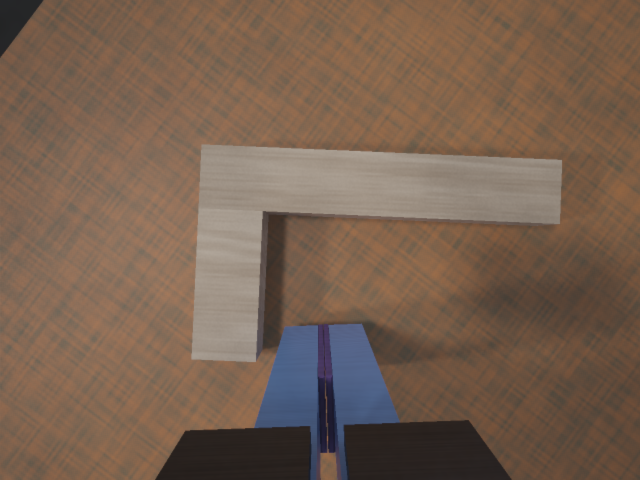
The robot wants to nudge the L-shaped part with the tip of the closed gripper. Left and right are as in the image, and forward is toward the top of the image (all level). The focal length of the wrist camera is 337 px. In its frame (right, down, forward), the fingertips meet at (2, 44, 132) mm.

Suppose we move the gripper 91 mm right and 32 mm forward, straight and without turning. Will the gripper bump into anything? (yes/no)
no

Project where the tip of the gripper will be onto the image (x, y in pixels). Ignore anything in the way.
(556, 269)

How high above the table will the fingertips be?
7 mm

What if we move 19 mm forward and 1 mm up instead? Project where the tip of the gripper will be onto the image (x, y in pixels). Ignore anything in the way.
(324, 302)

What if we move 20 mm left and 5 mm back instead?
(273, 364)

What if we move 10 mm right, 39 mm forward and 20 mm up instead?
(356, 252)
